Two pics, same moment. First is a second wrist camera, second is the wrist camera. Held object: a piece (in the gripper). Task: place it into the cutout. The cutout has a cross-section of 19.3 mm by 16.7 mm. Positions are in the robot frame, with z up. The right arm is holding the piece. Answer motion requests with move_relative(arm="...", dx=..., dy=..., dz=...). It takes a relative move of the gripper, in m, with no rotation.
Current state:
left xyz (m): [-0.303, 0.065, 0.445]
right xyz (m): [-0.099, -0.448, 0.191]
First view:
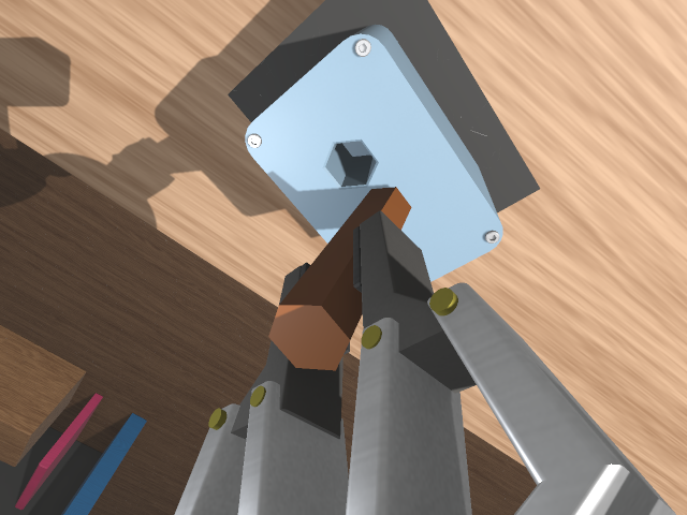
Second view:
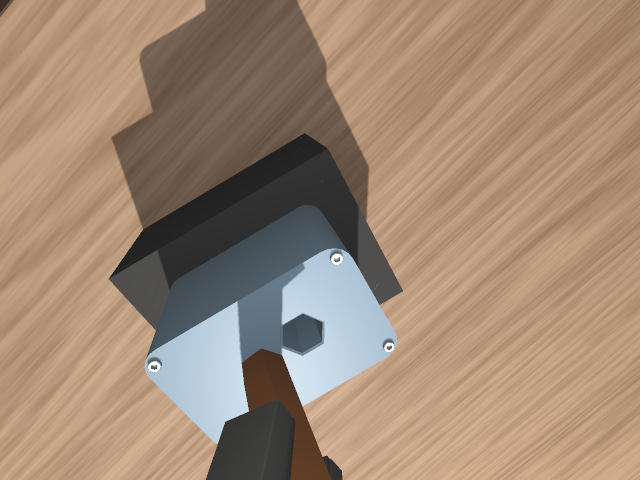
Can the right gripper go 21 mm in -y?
move_relative(arm="right", dx=0.000, dy=-0.021, dz=0.000)
